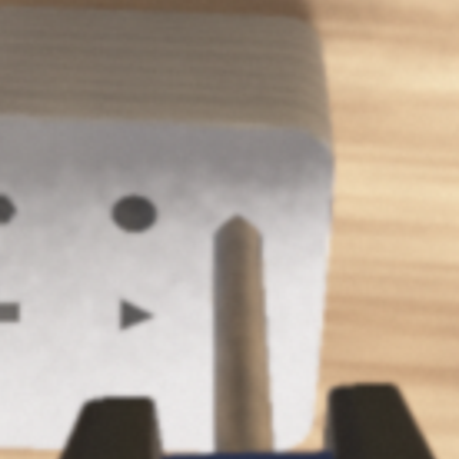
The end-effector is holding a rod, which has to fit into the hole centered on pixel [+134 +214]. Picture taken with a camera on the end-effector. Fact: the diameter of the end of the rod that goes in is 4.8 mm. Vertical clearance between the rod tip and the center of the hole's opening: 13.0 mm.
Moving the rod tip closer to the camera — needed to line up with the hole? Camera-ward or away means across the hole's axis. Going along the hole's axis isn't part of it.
No
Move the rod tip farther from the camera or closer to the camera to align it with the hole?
Farther
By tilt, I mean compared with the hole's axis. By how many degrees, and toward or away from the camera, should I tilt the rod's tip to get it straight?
2 degrees, away from the camera.
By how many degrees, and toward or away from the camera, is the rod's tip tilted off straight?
2 degrees, toward the camera.
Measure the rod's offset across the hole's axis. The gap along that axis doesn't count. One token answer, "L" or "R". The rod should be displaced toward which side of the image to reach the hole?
L
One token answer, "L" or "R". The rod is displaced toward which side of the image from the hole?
R
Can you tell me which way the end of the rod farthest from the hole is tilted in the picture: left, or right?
Right
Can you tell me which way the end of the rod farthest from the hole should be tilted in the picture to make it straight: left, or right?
Left
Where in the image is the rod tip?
(236, 221)
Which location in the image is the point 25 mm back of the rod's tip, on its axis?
(243, 434)
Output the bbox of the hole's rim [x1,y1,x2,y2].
[111, 195, 157, 232]
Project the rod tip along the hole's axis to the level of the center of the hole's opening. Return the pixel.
(237, 142)
